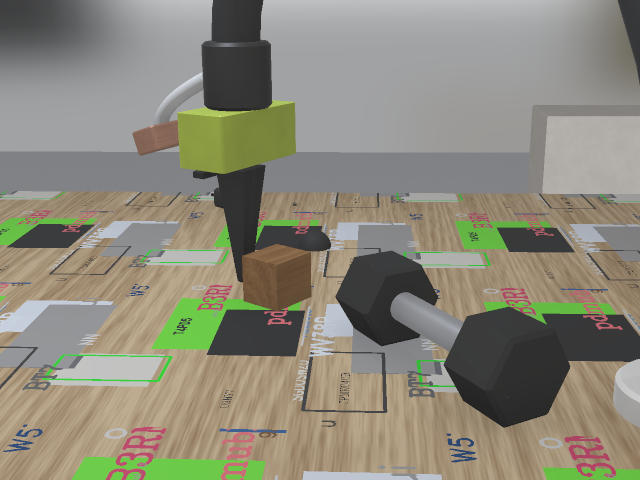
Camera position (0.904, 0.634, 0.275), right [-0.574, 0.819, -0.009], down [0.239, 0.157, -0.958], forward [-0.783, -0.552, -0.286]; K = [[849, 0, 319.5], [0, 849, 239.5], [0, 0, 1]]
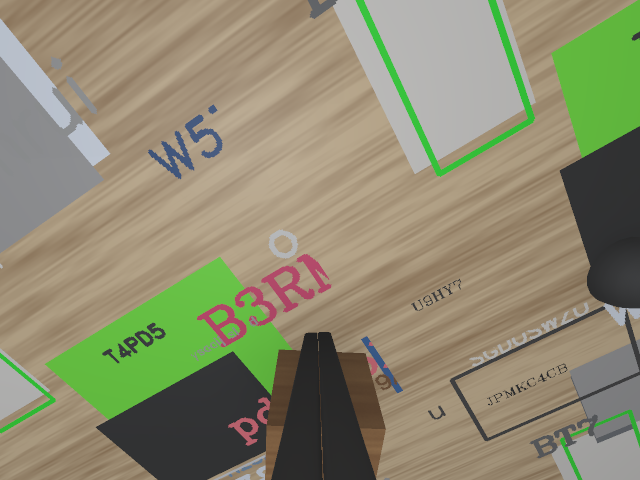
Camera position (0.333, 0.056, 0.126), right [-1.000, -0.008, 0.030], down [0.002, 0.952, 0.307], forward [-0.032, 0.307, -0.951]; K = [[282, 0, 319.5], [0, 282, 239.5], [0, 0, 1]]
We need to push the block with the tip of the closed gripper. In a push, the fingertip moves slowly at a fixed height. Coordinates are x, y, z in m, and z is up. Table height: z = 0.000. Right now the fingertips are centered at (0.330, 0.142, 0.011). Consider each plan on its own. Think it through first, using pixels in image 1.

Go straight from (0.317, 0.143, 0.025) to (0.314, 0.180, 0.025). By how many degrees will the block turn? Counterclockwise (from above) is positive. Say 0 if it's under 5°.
Center of mass: (277, 276)
Path: (253, 262) to (286, 269)
Looking along the push, its line passes 0.014 m left of the center of mass.
Pushing on the left turns it clockwise.
Answer: -27

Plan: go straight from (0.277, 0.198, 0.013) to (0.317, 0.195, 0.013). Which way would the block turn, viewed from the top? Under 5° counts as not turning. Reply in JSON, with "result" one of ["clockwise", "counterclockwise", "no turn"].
Center of mass: (277, 276)
Path: (325, 274) to (298, 285)
Looking along the push, its line passes 0.014 m left of the center of mass.
Pushing on the left turns it clockwise.
Answer: {"result": "clockwise"}

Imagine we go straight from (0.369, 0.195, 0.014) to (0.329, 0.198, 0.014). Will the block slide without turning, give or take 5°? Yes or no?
Center of mass: (277, 276)
Path: (262, 301) to (292, 288)
Looking along the push, its line passes 0.018 m right of the center of mass.
Pushing on the right turns it counterclockwise.
Answer: No

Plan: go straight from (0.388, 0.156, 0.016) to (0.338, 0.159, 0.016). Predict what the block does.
Center of mass: (277, 276)
Path: (212, 296) to (252, 281)
Looking along the push, its line passes 0.020 m left of the center of mass.
Pushing on the left turns it clockwise.
Answer: It slides, and turns clockwise by about 25° (seen from above).

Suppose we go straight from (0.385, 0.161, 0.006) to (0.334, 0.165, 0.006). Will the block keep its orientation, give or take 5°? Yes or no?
Center of mass: (277, 276)
Path: (221, 307) to (260, 291)
Looking along the push, its line passes 0.015 m left of the center of mass.
Pushing on the left turns it clockwise.
Answer: No

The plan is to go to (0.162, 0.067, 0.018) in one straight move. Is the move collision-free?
Path of the gripper's tip: (244, 280) to (288, 221)
Height above the table: 0.011 m to 0.018 m
Nothing is in the way.
Answer: Yes

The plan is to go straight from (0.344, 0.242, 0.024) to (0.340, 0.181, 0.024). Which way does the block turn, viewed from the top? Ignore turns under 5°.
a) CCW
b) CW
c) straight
Center of mass: (277, 276)
Path: (322, 292) to (269, 277)
Looking along the push, its line passes 0.012 m left of the center of mass.
Pushing on the left turns it clockwise.
Answer: b
